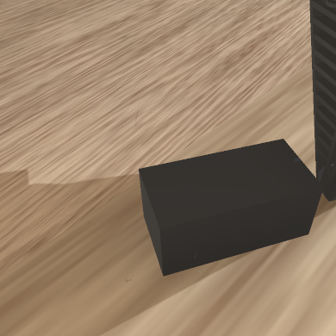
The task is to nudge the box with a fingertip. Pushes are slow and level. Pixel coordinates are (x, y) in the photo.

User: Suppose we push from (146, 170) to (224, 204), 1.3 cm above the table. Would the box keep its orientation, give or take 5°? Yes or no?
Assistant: No
